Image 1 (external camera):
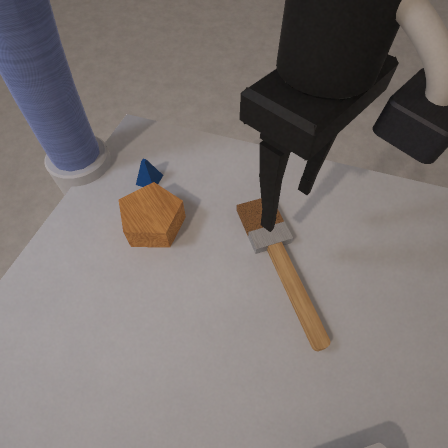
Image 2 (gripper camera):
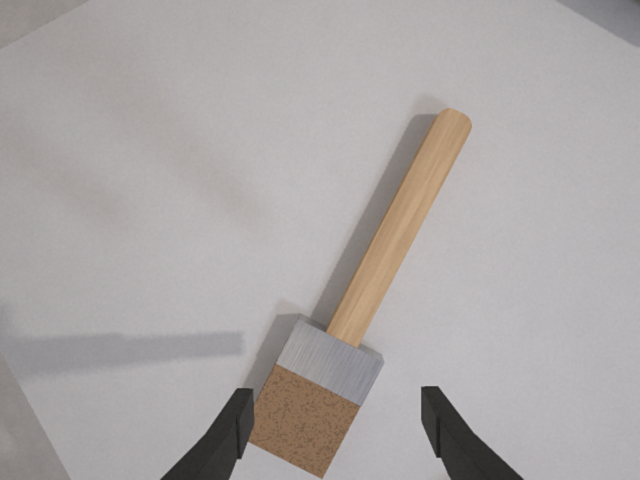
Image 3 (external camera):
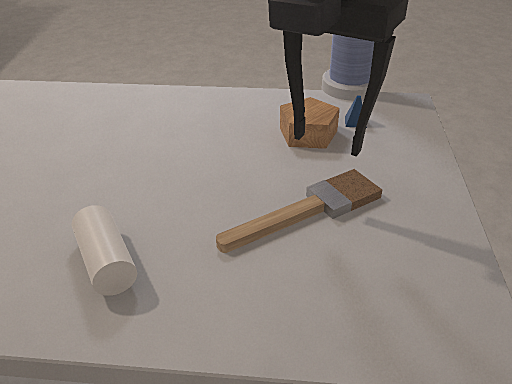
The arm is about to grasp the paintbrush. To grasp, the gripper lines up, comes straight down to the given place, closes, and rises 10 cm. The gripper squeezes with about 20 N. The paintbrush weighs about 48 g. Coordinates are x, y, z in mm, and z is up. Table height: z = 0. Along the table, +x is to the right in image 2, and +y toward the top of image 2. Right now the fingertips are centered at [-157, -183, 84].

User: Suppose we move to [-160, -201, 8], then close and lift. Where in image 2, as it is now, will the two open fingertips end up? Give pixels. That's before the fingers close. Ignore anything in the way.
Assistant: [276, 371] and [384, 370]

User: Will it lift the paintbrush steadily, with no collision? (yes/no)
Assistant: no
